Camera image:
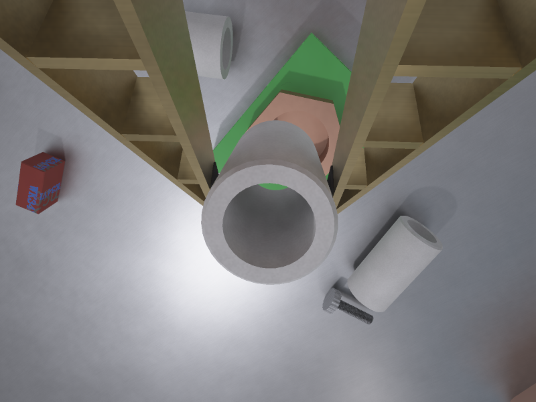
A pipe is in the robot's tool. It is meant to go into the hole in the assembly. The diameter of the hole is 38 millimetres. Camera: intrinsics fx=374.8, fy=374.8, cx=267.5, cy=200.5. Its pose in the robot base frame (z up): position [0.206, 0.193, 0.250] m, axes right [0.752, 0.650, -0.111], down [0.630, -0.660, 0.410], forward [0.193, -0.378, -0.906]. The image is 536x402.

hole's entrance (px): (296, 143)
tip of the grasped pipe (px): (275, 163)
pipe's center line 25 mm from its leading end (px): (273, 181)
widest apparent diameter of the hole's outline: 65 px
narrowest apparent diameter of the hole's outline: 63 px
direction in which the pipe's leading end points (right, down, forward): [0.04, -0.35, 0.94]
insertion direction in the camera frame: [0.11, -0.41, 0.91]
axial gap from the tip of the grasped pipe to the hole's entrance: 69.8 mm
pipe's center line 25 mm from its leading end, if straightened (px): (268, 186)
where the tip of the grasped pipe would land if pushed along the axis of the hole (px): (286, 124)

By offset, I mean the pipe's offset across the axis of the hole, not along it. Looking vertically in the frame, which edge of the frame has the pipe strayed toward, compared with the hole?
The top edge

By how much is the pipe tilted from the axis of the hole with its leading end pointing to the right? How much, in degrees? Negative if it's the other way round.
-4

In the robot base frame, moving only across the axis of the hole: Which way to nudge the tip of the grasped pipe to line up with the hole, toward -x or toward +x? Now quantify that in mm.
+x, 11.6 mm

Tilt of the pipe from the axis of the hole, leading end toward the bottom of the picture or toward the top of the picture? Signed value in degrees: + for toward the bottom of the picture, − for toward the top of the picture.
4

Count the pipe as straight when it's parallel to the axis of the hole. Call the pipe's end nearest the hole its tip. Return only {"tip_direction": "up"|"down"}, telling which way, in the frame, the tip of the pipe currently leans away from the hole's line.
{"tip_direction": "down"}

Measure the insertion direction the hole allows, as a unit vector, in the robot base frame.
[0.00, 0.00, -1.00]

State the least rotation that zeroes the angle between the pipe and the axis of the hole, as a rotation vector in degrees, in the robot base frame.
[5, 0, 0]
